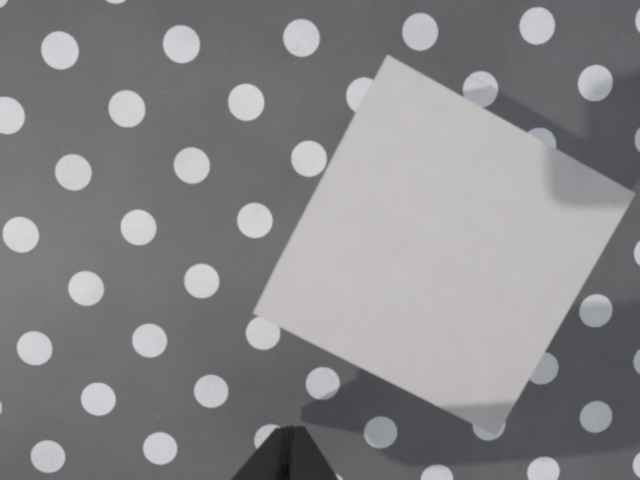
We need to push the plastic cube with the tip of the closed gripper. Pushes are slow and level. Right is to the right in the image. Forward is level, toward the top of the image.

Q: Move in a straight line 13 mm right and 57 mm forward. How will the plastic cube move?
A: It slides, and turns clockwise by about 15° (seen from above).

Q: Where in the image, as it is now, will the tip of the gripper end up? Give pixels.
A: [328, 263]

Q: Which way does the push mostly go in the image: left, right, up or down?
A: up

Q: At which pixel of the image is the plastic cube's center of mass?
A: [410, 240]

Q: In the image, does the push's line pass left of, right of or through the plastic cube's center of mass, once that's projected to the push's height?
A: Left of it
